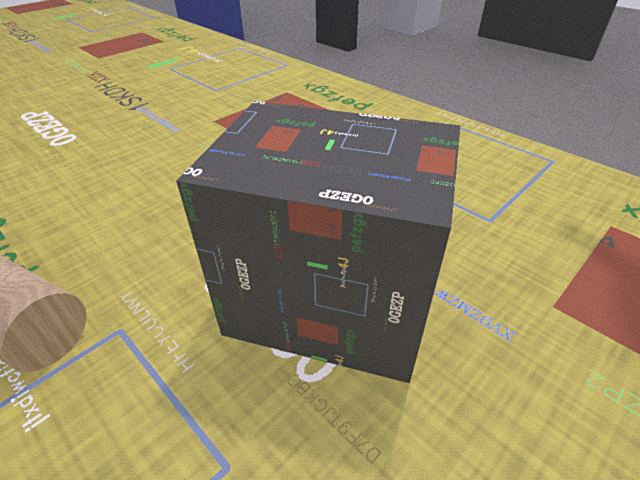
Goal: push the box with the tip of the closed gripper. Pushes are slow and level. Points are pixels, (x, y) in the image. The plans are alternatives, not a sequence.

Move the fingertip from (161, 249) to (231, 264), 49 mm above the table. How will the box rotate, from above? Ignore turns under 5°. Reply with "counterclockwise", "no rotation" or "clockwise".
counterclockwise

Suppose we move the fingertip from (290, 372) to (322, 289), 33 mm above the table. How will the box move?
It slides along with almost no turn.
